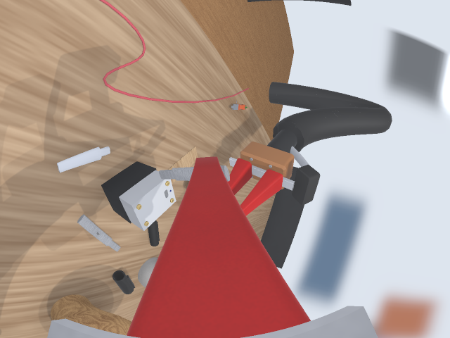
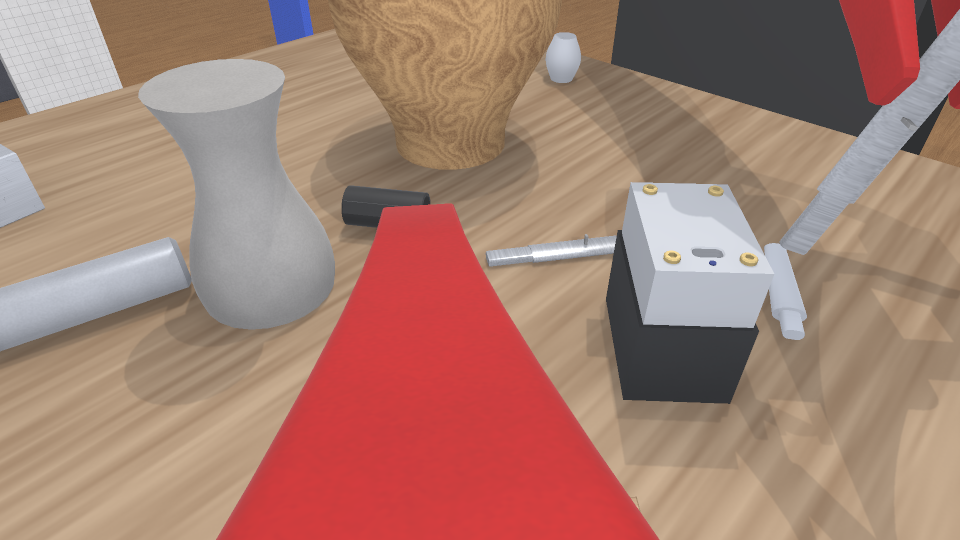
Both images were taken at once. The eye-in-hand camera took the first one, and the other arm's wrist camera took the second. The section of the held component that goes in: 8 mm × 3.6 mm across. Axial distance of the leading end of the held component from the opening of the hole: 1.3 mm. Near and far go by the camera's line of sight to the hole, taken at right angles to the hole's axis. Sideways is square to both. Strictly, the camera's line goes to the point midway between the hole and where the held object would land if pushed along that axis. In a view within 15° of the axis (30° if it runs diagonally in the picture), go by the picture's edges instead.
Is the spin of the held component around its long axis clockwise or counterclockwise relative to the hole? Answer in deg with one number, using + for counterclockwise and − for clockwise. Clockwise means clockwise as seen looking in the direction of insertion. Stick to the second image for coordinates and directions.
-4
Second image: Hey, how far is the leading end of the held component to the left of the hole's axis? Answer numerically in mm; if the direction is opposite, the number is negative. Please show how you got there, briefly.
Leading end at (792, 248), hole at (707, 252)
Gap along the axis ≈ 1.3 mm
Pushed straight in, it lands at (790, 251)
Its miss has a component of 78.2 px right
Scale that way ≈ 3.76 px/mm
Offset = 78.2 / 3.76 = 20.8 mm
=> -20.8
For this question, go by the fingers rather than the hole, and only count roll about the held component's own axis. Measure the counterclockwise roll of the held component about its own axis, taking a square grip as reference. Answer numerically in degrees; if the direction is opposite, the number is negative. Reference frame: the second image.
-1
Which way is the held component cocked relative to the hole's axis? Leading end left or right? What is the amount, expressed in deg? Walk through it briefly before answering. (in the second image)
Leading end at (792, 248)
50 mm back along its center line: (923, 89)
If it were straight, that would be at (860, 77)
The difference has a component of 67.7 px right
At about 4.87 px/mm, that's 67.7 / 4.87 = 13.9 mm
Its tail end leans asin(13.9 / 50) = 16° that way, so its leading end points left
=> 16 degrees left
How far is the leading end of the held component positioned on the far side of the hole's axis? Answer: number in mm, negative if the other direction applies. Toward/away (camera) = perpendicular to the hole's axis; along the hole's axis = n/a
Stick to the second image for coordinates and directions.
11.5
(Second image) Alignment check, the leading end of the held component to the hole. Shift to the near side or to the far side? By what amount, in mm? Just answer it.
11.5 mm to the near side
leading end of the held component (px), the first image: (161, 174)
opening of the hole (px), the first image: (166, 194)
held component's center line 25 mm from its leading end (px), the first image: (180, 174)
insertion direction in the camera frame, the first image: [-0.87, -0.24, 0.42]
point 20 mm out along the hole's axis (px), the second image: (725, 192)
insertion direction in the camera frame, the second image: [0.00, 0.78, 0.63]
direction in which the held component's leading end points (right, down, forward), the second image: [-0.30, 0.73, 0.62]
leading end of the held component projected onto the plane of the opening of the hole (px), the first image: (160, 174)
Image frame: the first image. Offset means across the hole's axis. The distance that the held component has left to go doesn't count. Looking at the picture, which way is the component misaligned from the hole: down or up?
Up
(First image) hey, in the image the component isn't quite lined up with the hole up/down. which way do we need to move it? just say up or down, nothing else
down
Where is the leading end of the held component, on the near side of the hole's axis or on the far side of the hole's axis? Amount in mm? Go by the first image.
18.8 mm to the near side
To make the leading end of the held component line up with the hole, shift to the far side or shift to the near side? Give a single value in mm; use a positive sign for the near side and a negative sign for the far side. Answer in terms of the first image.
-18.8
